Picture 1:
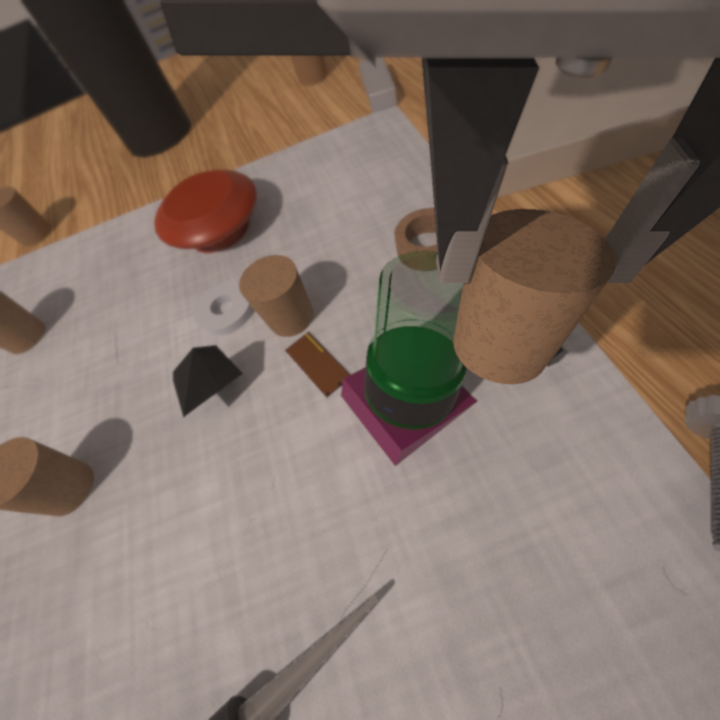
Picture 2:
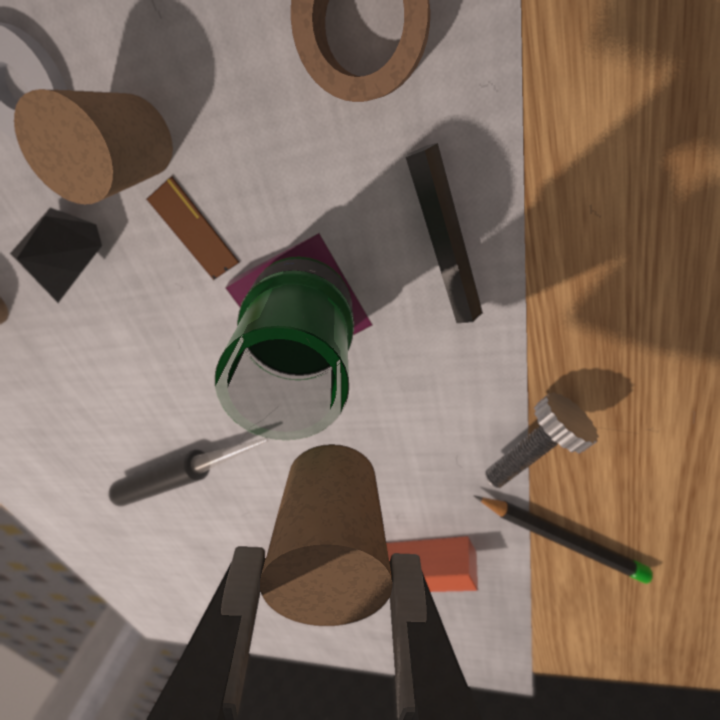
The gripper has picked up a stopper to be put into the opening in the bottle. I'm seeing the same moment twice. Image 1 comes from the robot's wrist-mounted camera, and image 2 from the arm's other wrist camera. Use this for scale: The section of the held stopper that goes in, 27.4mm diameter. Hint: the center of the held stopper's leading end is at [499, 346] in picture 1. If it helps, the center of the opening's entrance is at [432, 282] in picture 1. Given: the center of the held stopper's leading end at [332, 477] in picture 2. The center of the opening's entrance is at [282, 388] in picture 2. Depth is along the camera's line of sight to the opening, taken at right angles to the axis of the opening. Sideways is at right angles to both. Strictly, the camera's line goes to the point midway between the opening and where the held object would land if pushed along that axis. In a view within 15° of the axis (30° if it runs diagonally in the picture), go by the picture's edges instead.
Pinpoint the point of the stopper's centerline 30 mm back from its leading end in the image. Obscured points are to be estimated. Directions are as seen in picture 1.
[537, 257]

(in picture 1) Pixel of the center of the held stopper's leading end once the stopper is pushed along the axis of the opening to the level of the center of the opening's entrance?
[498, 350]

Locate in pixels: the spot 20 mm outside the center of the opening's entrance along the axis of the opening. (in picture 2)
[271, 436]

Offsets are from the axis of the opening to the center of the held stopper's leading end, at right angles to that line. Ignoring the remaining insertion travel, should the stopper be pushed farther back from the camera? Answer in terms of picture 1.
Yes.

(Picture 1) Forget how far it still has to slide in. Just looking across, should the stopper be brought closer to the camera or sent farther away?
farther away

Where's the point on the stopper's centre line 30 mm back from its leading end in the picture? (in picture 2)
[327, 575]

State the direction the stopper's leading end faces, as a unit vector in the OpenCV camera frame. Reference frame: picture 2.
[-0.02, -0.46, 0.89]

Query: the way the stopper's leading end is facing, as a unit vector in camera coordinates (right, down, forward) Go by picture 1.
[0.00, 0.63, 0.78]

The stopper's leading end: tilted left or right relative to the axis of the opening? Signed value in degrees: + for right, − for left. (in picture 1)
1

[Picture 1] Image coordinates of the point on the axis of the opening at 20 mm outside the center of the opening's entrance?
[444, 228]

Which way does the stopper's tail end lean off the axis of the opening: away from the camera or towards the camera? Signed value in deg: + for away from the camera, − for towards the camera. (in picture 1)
-1

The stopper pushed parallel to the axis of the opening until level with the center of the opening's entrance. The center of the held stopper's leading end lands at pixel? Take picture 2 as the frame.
[332, 473]

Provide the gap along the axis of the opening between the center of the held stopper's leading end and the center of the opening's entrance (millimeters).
2 mm

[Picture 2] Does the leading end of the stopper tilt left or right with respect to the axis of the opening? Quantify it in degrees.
Right, 1°

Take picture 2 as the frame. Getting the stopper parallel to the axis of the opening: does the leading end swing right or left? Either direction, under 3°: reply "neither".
neither
